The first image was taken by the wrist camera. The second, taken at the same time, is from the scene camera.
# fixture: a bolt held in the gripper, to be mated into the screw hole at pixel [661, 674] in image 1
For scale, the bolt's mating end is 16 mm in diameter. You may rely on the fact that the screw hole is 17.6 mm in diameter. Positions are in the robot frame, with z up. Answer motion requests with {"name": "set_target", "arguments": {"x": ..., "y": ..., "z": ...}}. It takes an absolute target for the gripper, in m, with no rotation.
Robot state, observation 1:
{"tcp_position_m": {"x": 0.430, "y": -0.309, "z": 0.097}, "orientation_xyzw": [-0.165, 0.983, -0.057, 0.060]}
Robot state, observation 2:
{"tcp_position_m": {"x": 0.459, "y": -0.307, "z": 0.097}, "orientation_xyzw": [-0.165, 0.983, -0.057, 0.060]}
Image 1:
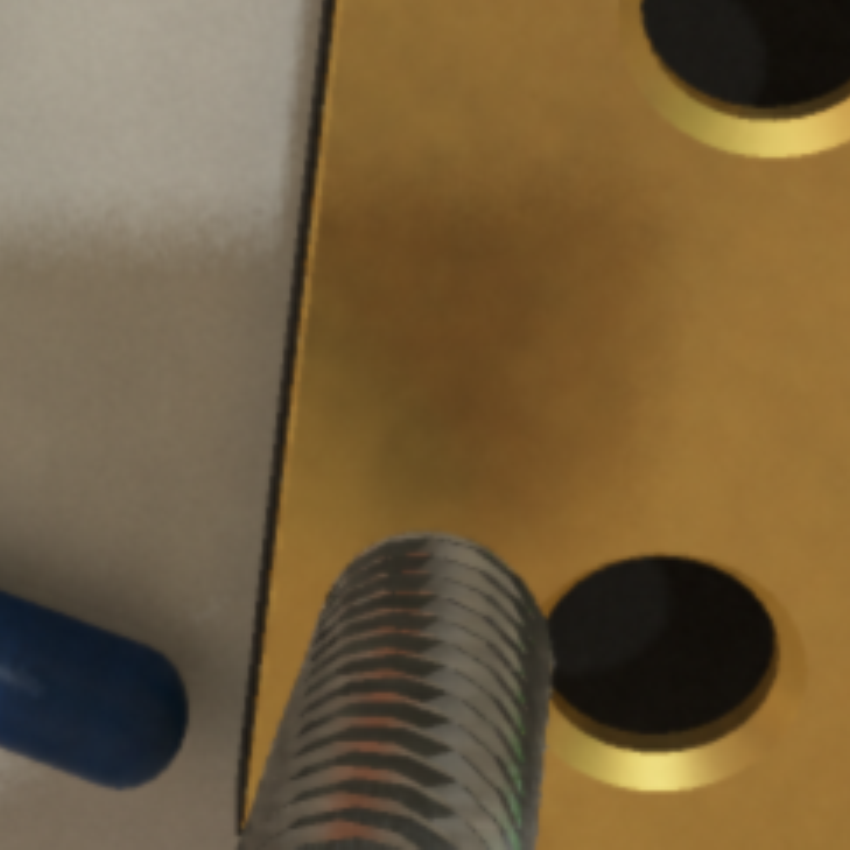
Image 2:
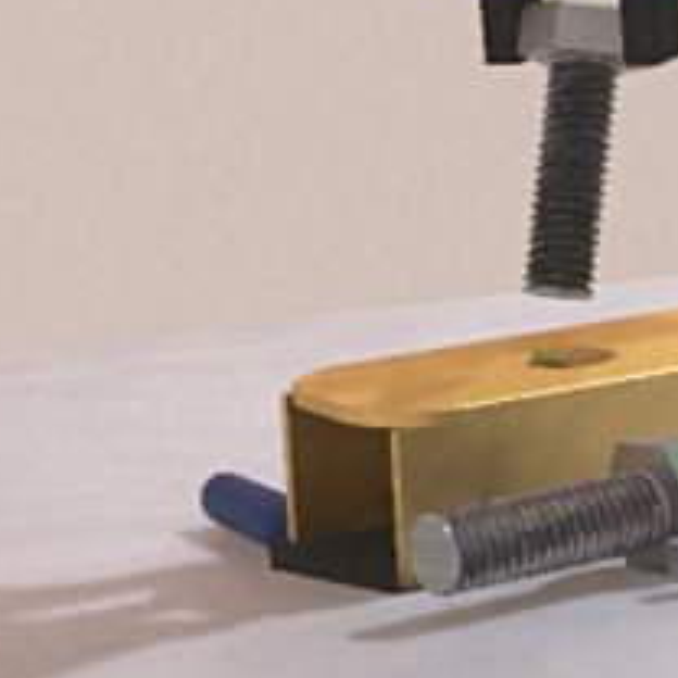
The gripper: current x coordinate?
0.459 m

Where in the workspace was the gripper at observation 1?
{"x": 0.430, "y": -0.309, "z": 0.097}
